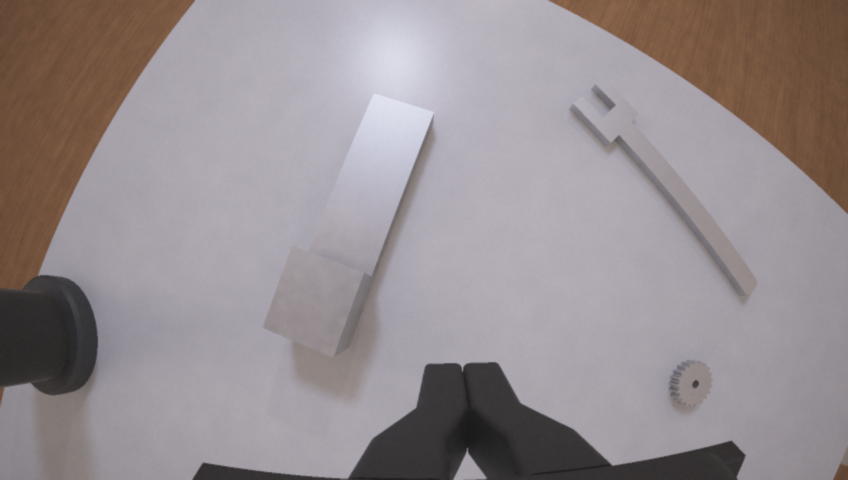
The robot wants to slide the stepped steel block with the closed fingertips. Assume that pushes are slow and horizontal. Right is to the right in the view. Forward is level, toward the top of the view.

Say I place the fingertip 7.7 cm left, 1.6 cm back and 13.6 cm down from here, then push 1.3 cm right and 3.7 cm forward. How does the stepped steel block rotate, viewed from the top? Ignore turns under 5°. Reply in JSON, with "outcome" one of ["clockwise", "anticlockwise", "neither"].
{"outcome": "neither"}
